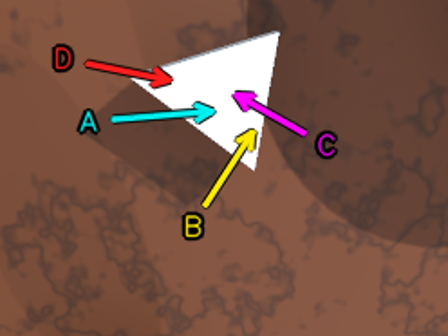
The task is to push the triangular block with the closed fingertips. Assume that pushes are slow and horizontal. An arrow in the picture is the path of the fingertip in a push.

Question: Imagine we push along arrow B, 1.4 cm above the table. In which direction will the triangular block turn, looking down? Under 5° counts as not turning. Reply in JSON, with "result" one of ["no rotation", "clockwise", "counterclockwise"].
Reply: {"result": "counterclockwise"}
